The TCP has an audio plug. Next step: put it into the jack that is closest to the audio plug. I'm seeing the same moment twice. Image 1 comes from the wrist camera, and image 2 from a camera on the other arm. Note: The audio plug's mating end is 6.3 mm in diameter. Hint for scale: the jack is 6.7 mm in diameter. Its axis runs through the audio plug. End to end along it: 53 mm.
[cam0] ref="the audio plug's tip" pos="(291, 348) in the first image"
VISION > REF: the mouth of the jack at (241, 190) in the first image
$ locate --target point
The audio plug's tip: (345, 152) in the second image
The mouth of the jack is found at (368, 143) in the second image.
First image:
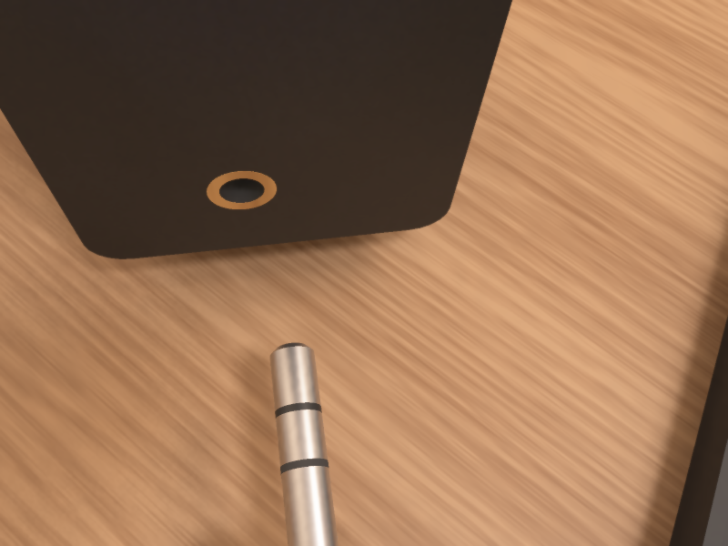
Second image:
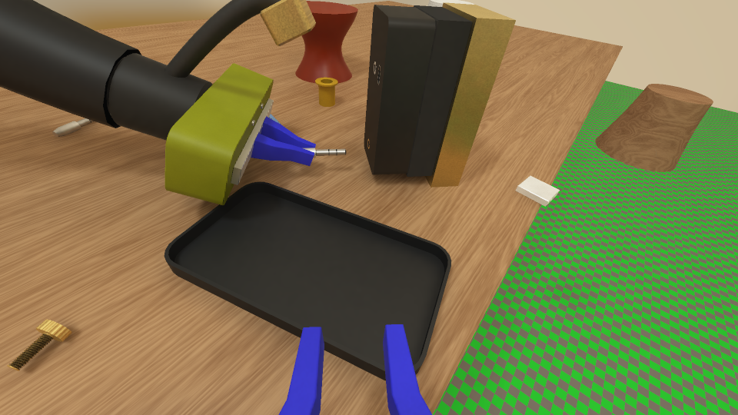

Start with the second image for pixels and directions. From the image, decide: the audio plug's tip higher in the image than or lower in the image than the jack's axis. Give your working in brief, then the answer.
Tip at (345, 152), jack at (368, 143)
Gap along the axis ≈ 23.4 mm
Pushed straight in, it lands at (368, 151)
Its miss has a component of 7.5 px down in the image
Scale that way ≈ 1.01 px/mm
Offset = 7.5 / 1.01 = 7.4 mm
Answer: lower

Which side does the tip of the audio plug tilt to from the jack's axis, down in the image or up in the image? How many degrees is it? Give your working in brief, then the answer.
Tip at (345, 152)
20 mm back along its center line: (325, 152)
If it were straight, that would be at (325, 152)
The difference has a component of 0.0 px down in the image
At about 1.03 px/mm, that's 0.0 / 1.03 = 0.0 mm
Its back end leans asin(0.0 / 20) = 0° that way
Answer: 0°

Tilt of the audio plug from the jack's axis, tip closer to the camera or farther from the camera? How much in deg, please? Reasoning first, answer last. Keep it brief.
If it were straight, the audio plug would be seen about 84° from end-on
It's seen about 84° from end-on
Its back end leans 84 - 84 = 0°
Answer: 0°
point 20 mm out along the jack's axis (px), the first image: (252, 313)
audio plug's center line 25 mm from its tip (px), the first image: (311, 531)
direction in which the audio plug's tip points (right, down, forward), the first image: [-0.15, -0.89, 0.43]
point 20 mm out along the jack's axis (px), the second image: (349, 144)
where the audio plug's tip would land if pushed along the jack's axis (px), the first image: (275, 208)

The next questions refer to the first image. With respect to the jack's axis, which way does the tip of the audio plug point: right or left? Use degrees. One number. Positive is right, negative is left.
0

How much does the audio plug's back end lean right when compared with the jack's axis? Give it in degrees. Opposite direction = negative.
0

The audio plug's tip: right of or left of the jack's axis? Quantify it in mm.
right, 4.8 mm

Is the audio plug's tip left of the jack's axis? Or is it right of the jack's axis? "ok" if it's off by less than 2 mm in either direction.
right
